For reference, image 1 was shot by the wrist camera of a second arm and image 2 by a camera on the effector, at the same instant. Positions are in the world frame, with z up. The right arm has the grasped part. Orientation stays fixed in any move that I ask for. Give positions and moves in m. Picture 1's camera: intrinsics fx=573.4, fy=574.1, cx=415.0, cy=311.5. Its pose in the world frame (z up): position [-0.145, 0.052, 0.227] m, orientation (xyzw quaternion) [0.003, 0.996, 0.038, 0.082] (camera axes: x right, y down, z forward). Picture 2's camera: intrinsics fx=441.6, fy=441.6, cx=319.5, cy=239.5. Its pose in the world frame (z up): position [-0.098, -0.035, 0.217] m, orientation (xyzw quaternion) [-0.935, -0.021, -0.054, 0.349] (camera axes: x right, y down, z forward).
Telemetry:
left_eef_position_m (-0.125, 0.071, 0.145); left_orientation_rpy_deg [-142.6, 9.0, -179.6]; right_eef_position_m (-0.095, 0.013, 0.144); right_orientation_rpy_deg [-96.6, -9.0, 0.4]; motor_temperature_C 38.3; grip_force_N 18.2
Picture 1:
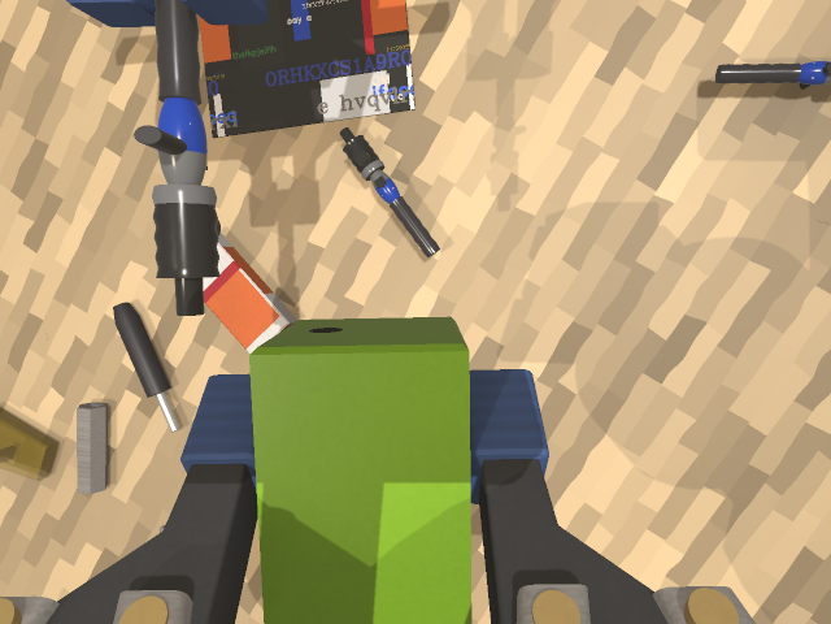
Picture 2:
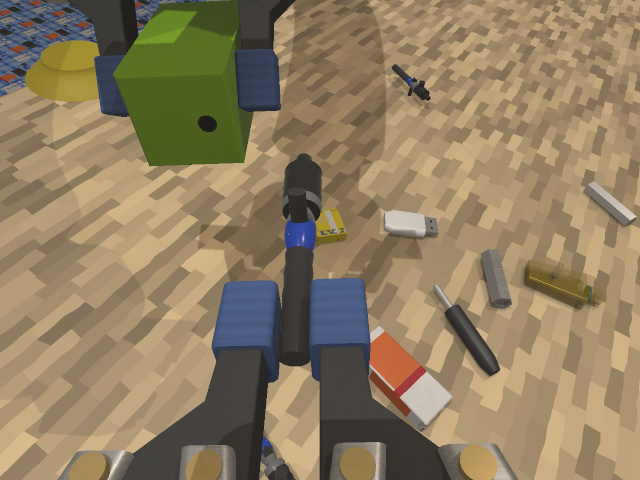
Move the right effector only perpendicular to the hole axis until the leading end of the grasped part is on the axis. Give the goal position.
(-0.120, 0.013, 0.151)
